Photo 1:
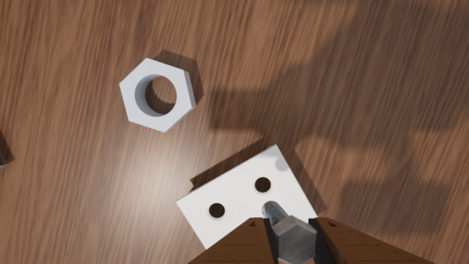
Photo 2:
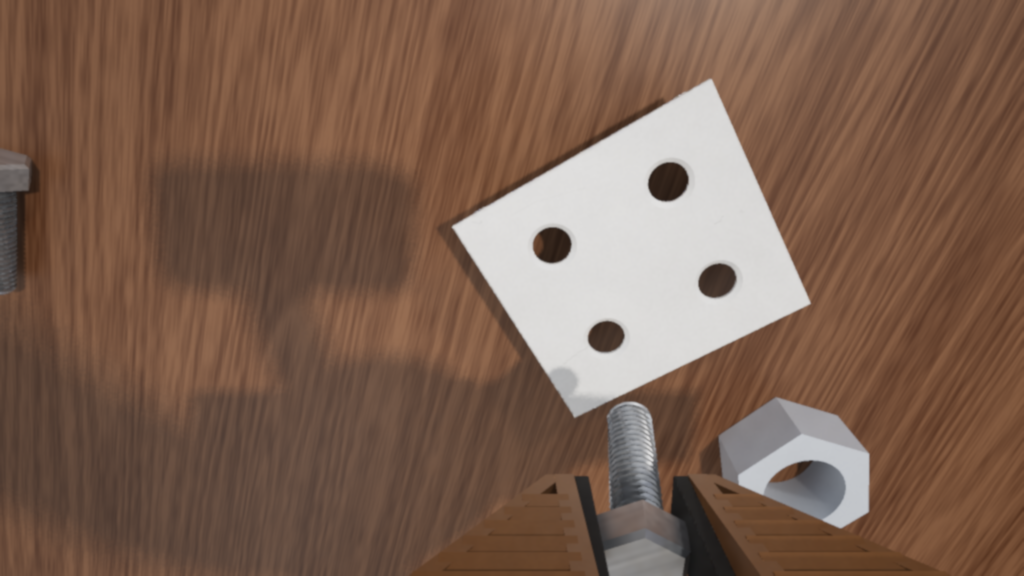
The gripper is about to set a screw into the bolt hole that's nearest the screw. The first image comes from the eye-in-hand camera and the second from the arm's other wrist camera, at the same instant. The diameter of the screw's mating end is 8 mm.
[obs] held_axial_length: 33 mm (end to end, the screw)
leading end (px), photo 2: (629, 418)
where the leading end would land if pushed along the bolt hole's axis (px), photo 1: (263, 185)
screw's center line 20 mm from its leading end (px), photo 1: (284, 229)
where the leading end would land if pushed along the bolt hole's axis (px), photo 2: (606, 339)
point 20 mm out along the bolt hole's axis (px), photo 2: (620, 385)
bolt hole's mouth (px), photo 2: (606, 339)
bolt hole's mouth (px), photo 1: (263, 185)

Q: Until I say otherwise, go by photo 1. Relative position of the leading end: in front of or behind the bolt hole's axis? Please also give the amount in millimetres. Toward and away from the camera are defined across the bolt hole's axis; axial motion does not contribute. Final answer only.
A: 0 mm
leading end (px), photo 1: (270, 209)
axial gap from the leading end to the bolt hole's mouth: 31 mm
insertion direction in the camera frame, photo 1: [0.00, -0.14, 0.99]
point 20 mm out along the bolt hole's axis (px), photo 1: (267, 199)
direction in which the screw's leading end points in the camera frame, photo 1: [-0.11, -0.06, 0.99]

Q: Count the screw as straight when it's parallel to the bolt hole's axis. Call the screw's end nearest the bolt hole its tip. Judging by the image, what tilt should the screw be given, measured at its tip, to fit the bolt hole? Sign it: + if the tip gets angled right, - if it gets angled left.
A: 7.5°

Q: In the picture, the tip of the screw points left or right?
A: left

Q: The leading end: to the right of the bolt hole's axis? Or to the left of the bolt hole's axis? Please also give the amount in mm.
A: 0 mm
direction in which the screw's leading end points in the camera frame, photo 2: [0.11, -0.45, 0.88]

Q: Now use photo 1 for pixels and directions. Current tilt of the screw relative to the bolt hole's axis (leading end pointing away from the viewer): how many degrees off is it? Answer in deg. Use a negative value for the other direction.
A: +2.5

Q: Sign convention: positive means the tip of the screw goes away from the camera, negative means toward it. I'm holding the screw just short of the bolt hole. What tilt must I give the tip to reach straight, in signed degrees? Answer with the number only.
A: -2.5
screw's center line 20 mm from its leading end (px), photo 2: (635, 501)
